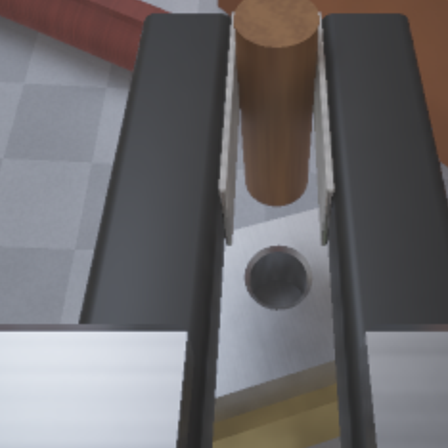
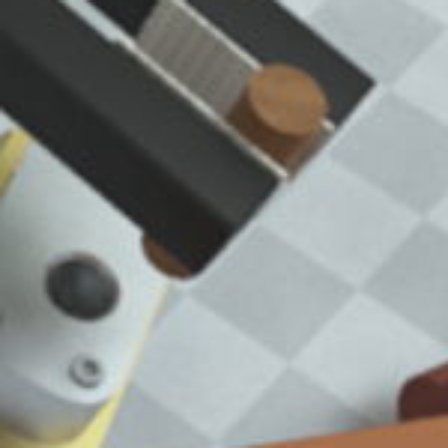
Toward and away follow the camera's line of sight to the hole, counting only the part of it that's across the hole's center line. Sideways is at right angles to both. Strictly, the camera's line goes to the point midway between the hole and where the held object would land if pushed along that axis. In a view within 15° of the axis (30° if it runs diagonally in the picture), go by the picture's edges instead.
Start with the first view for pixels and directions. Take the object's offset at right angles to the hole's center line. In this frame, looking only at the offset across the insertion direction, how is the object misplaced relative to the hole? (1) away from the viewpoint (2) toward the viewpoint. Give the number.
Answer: 1
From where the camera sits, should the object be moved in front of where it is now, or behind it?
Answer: in front
